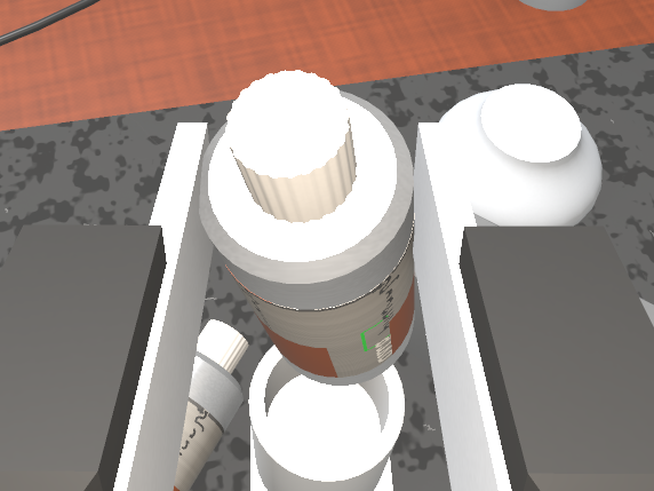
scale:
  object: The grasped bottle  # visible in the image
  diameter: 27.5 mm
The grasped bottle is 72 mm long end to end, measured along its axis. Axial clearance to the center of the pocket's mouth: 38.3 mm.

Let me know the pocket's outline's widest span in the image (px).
126

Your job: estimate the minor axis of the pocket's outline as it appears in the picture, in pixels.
123

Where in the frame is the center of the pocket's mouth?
(326, 398)

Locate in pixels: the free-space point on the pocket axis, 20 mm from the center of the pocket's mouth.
(331, 367)

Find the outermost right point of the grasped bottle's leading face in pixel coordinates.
(403, 322)

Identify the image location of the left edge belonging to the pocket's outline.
(265, 388)

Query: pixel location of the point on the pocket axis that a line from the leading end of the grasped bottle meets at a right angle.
(335, 333)

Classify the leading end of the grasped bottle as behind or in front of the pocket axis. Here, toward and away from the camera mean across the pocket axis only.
Behind

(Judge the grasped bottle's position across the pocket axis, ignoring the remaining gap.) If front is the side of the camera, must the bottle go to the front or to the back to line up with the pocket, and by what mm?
To the front, 3.9 mm.

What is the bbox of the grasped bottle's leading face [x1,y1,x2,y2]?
[281, 256, 403, 376]

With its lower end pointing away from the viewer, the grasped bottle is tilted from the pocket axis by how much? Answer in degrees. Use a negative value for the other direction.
8

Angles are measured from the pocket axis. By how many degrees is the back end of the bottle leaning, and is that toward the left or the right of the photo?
7°, toward the left.

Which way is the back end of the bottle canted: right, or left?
It's canted left.

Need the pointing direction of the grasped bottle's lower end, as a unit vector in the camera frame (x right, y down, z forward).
[0.12, 0.47, 0.88]

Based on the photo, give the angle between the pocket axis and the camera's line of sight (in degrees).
18

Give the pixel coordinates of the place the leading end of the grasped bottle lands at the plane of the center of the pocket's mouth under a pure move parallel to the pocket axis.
(332, 382)

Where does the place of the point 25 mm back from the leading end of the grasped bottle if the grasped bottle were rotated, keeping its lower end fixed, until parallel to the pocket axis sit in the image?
(350, 252)

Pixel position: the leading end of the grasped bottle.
(341, 314)
